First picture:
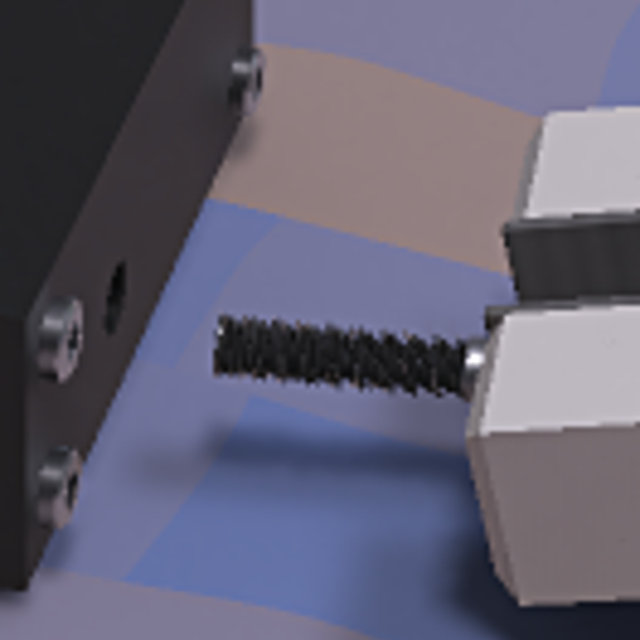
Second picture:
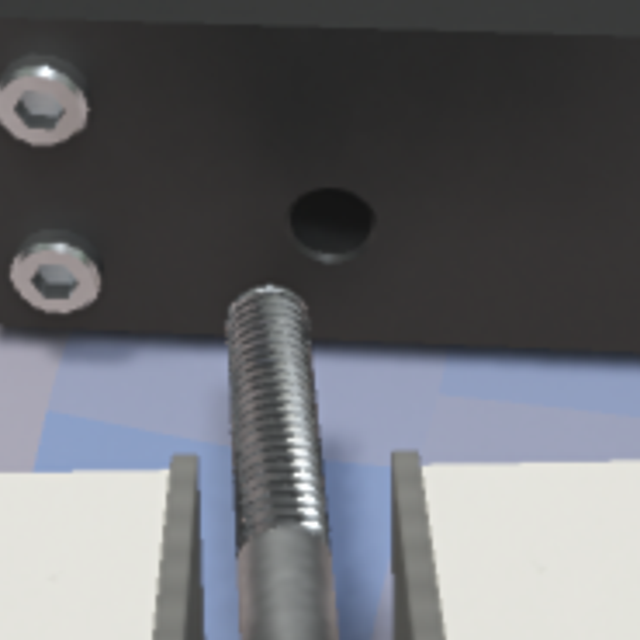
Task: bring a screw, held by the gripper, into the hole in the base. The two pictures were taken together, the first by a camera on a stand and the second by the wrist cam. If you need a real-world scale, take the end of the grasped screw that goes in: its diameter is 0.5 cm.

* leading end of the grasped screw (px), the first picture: (217, 344)
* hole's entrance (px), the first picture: (116, 298)
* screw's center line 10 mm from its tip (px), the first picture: (351, 358)
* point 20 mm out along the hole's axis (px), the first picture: (375, 343)
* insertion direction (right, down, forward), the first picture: [-0.97, -0.15, 0.16]
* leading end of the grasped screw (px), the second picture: (267, 315)
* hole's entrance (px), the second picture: (330, 225)
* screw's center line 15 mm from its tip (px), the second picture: (280, 507)
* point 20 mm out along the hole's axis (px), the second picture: (313, 456)
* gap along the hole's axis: 8.8 mm
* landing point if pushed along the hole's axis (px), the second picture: (278, 224)
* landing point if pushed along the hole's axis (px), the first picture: (103, 325)
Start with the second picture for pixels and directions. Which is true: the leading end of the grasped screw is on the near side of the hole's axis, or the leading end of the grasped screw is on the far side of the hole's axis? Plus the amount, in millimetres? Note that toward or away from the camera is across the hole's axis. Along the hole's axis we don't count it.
far side, 0.3 mm
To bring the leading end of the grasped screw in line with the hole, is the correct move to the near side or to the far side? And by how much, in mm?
near side, 0.3 mm
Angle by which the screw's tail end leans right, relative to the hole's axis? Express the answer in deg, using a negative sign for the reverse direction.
7
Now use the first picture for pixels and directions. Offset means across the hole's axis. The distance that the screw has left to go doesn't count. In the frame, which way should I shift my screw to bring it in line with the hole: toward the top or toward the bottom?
top
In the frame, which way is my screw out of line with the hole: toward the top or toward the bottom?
bottom
